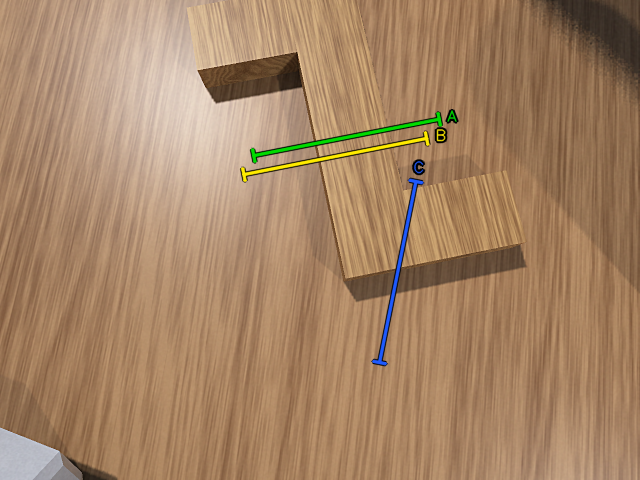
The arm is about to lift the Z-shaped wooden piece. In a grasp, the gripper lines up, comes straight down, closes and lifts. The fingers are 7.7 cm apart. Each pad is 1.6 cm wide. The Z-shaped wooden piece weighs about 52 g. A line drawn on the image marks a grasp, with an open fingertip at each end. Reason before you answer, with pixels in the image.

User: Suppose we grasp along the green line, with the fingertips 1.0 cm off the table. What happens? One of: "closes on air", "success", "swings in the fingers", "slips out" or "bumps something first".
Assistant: Open fingertips: (253, 155) and (439, 119)
Way in: clear.
The fingers overlap it by 0.5 cm from their tips.
Width at the pads: 2.8 cm
Once gripped, the pads press on it head-on.
Weight: about 52 g
Center of mass: (347, 126), 0.6 cm horizontally from the middle of where it's gripped
The pads can hold that.
Answer: success
